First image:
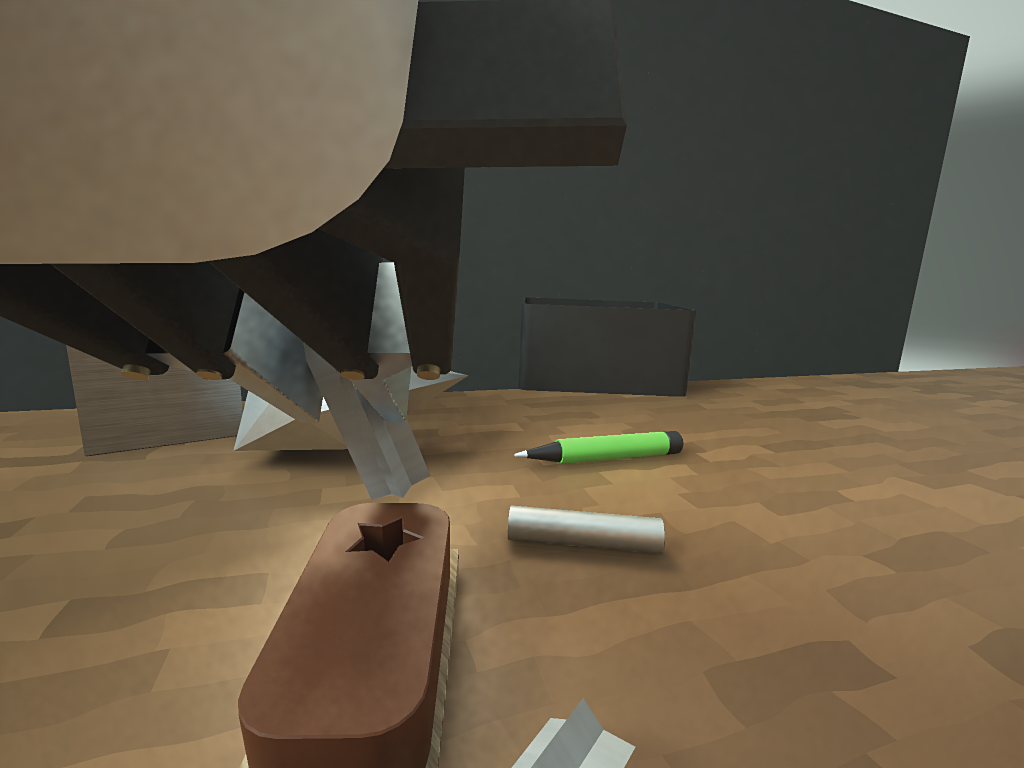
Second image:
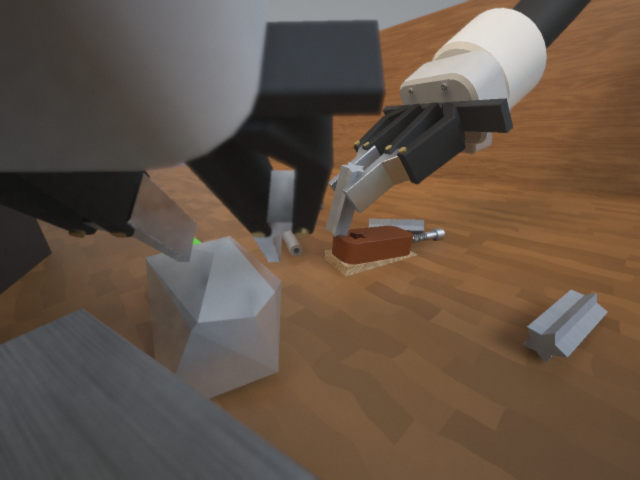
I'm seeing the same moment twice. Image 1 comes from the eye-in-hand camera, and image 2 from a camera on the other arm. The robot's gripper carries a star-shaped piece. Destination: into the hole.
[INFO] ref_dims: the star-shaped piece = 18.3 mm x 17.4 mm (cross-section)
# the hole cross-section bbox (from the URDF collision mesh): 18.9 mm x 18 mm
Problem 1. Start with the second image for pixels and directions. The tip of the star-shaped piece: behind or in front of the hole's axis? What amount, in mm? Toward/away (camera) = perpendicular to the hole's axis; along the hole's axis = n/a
in front, 8.6 mm
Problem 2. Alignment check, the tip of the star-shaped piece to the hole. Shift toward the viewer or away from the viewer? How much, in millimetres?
away, 8.6 mm
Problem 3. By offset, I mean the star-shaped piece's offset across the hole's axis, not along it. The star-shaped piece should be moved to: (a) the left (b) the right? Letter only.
b
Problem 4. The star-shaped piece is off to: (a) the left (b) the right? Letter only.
a
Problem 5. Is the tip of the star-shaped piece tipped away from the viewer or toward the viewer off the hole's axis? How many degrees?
away, 16°
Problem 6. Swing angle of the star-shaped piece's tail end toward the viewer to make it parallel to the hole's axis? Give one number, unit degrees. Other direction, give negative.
-16
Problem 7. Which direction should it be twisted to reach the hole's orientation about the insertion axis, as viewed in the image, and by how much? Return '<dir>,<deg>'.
counterclockwise,4
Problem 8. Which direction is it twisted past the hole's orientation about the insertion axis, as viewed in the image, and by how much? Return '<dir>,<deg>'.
clockwise,4
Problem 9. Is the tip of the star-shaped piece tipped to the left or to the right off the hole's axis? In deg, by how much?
left, 10°
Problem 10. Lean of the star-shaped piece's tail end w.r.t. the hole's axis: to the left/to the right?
right
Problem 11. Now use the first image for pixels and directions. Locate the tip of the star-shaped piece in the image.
[400, 483]
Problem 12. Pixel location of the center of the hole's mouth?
[384, 537]
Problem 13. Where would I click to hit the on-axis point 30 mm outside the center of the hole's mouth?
[378, 436]
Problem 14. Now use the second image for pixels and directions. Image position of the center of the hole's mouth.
[356, 235]
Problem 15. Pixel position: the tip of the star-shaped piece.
[336, 230]
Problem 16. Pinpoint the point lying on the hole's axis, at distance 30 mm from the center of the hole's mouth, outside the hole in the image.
[359, 200]
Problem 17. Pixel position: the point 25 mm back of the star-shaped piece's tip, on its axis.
[344, 204]
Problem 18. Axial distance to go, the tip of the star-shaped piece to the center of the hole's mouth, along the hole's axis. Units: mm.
5.7 mm
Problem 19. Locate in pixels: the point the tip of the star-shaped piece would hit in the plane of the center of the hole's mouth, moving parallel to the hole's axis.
[336, 237]
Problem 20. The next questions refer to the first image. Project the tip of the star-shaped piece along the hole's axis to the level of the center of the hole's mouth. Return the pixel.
[401, 499]
